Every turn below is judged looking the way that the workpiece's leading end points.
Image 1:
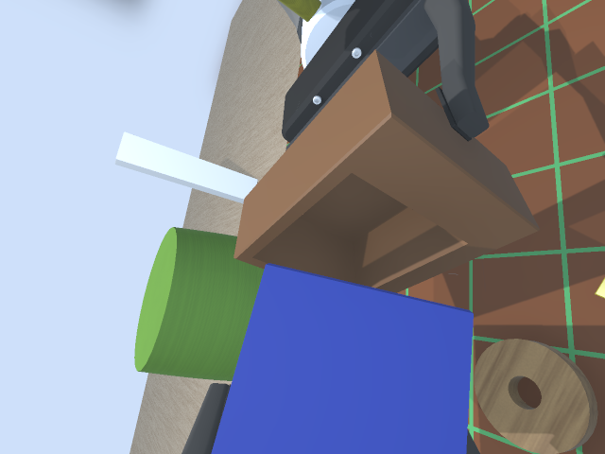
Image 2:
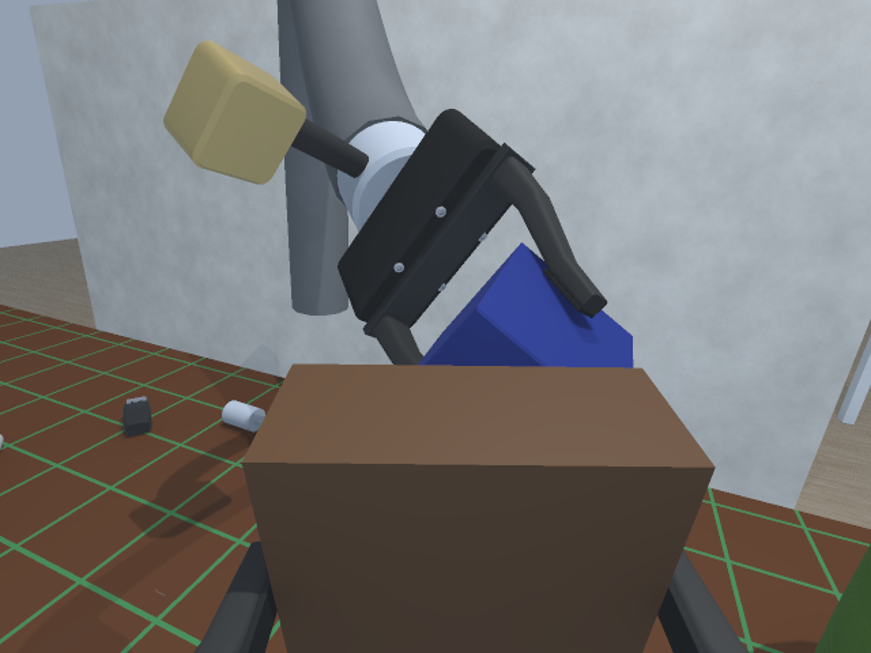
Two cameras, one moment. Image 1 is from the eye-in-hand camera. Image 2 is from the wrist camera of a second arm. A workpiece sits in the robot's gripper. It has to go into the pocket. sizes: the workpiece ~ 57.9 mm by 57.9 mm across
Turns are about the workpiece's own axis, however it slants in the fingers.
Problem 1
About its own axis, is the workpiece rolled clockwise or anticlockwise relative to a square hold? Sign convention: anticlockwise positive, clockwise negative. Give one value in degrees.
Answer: 0
